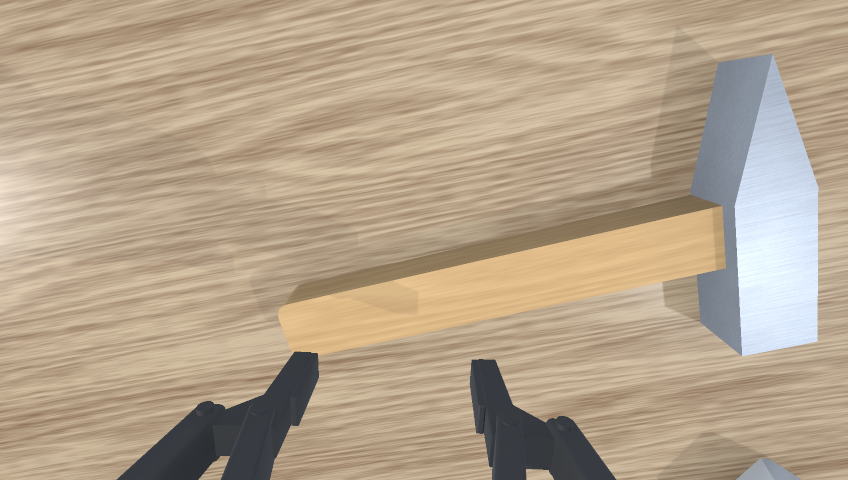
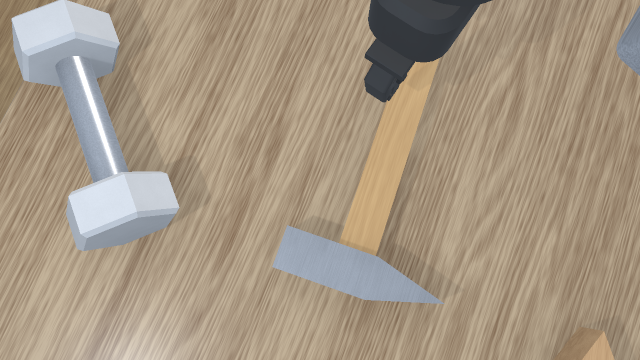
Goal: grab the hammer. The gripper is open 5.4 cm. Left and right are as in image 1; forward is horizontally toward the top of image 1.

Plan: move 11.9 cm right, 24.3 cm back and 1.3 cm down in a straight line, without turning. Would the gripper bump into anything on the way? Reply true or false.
true
